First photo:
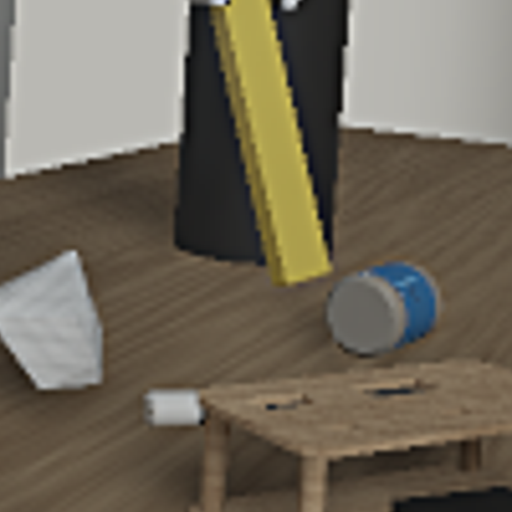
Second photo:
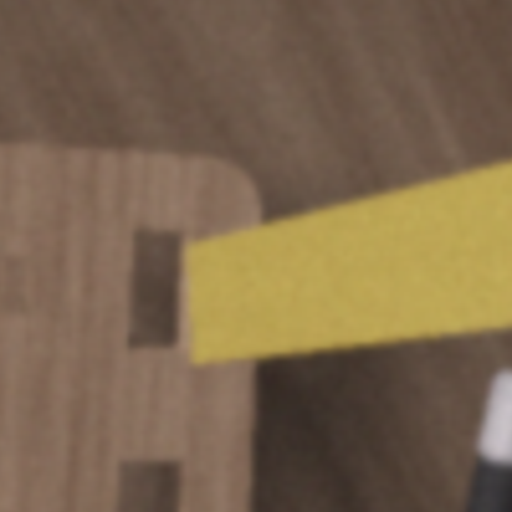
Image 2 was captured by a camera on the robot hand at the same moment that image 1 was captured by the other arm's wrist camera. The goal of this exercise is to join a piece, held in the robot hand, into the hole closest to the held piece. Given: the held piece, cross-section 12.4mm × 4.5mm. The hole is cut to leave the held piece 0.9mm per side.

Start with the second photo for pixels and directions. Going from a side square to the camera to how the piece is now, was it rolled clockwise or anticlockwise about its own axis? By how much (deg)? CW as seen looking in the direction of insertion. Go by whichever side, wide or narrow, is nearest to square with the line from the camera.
clockwise, 8°
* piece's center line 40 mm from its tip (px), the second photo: x=470, y=255
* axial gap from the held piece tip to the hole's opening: 2.56 cm
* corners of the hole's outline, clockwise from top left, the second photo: x=137, y=232, x=186, y=234, x=181, y=348, x=132, y=347
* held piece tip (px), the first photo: x=301, y=280
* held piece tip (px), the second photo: x=205, y=304
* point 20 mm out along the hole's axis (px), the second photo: x=206, y=297
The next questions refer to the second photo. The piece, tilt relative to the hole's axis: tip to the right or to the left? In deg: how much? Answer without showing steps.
left, 16°
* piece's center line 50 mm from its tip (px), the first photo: x=248, y=43
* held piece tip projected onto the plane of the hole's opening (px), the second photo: x=145, y=294
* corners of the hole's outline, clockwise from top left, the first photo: x=249, y=399, x=301, y=393, x=321, y=401, x=268, y=408
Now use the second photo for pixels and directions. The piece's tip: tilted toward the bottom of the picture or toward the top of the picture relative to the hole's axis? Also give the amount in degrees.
down, 8°
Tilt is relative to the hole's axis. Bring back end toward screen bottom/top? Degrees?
Toward screen bottom, 8°
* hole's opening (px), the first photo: x=285, y=400
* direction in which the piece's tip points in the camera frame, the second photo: [-0.58, 0.13, 0.81]
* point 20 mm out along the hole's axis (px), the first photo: x=292, y=305
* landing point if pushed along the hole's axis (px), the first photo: x=292, y=403
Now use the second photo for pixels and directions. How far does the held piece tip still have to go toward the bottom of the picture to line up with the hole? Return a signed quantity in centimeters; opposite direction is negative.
-0.04
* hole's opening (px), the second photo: x=159, y=290
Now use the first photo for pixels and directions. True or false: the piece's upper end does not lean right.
true
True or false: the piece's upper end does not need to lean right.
false
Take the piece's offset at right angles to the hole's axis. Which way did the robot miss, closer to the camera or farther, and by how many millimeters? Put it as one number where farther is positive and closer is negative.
-1.0 mm
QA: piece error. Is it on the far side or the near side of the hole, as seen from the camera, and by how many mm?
Near side, 1.0 mm
